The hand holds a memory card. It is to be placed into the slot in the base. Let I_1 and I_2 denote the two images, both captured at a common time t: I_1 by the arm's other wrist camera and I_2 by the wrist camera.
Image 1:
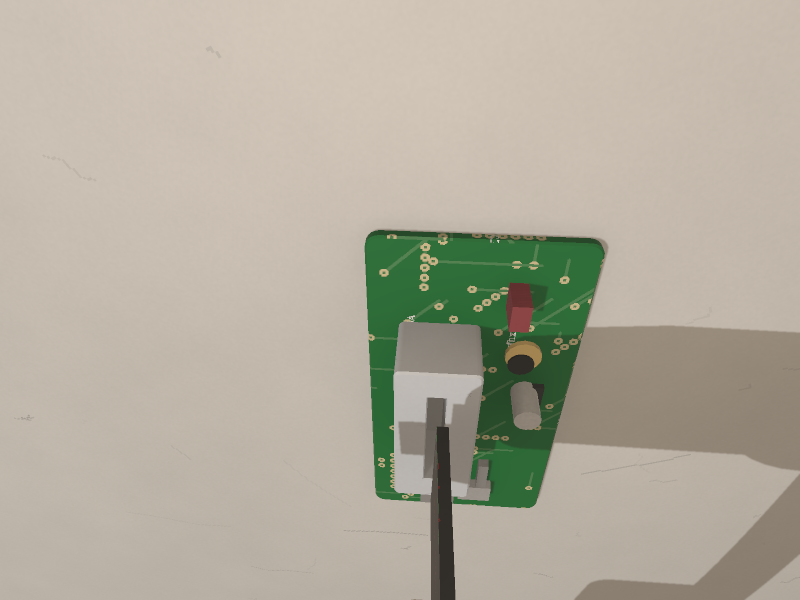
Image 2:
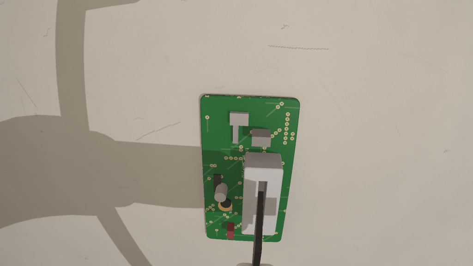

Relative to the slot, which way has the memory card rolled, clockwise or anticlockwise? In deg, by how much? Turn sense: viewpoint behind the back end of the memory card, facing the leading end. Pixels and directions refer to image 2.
1 deg clockwise
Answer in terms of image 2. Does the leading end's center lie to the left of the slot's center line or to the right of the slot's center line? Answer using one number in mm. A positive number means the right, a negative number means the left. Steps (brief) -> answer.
Leading end at [258, 213], slot at [260, 205]
Gap along the axis ≈ 5.6 mm
Pushed straight in, it lands at [258, 205]
Its miss has a component of 2.2 px to the left
Scale that way ≈ 2.29 px/mm
Offset = 2.2 / 2.29 = 1.0 mm
Final answer: -1.0
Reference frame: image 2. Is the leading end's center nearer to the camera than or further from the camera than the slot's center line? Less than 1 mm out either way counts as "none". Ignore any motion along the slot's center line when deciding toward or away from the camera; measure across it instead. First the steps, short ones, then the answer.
Image 2: leading end at [258, 213], slot at [260, 205]
Image 1: leading end at [438, 466], slot at [434, 441]
Let g be the gap along the axis, d the offset away from image 2's camera, and s the offset to the right in image 2
s ≈ -1.0 mm
In image 2 it looks 3.6 mm out along the axis: 0.63 g + 0.78 d + 0.01 s = 3.6
In image 1 it looks 4.4 mm out along the axis: 0.8 g - 0.6 d + 0.03 s = 4.4
Solving: g = 5.6 mm, d = 0.1 mm
Final answer: none
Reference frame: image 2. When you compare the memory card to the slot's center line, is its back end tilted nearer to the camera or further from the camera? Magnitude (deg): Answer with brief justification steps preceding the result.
Leading end at [258, 213]
20 mm back along its center line: [256, 248]
If it were straight, that would be at [258, 248]
The difference has a component of 0.3 px nearer to the camera
At about 1.79 px/mm, that's 0.3 / 1.79 = 0.2 mm
Its back end leans asin(0.2 / 20) = 1° that way, so its leading end points further from the camera
Final answer: 1 deg nearer
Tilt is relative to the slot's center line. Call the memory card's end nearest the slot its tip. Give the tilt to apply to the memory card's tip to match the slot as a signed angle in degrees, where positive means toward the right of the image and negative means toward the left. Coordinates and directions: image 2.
-2°
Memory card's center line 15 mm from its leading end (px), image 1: [440, 542]
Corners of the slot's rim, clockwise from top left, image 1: [427, 398], [446, 399], [440, 479], [423, 478]
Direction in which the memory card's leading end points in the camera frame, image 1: [0.03, -0.63, 0.78]
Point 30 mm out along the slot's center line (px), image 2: [261, 257]
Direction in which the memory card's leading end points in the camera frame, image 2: [0.10, -0.39, 0.92]
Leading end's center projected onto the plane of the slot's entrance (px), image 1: [439, 441]
